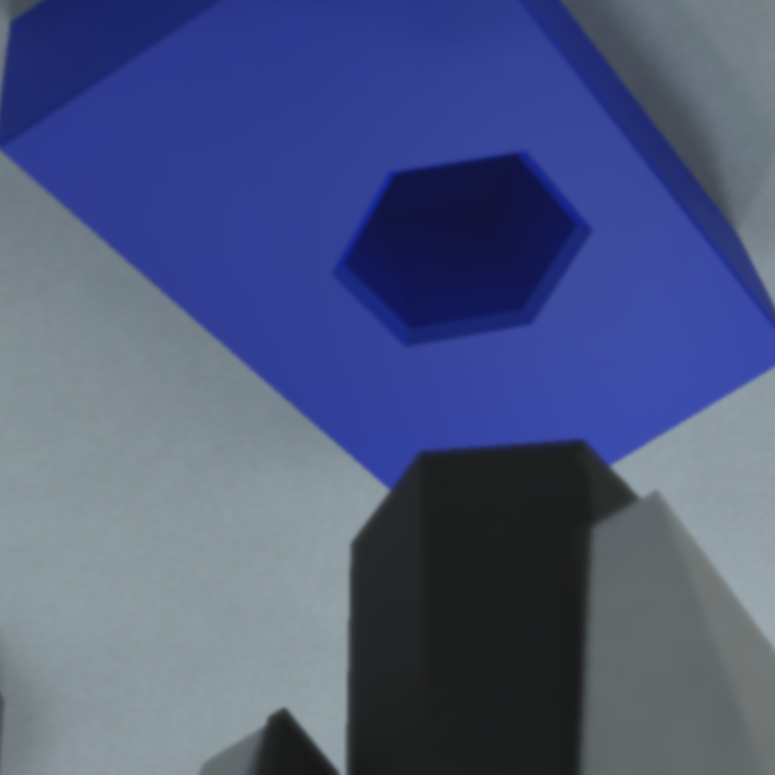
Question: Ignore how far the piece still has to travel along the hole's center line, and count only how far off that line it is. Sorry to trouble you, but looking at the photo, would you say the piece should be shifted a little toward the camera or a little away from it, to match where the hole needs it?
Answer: away
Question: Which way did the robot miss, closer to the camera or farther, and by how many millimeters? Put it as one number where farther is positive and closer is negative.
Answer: -5.3 mm
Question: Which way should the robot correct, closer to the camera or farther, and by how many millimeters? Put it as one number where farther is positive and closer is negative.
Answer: +5.3 mm
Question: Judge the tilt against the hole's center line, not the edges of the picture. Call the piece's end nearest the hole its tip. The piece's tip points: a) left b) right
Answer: b
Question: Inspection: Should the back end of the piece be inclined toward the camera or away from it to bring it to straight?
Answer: The back end should be inclined 2° toward the camera.
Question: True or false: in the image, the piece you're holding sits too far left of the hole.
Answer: True
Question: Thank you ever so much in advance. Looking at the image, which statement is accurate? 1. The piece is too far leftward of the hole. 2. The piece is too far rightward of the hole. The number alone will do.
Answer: 1
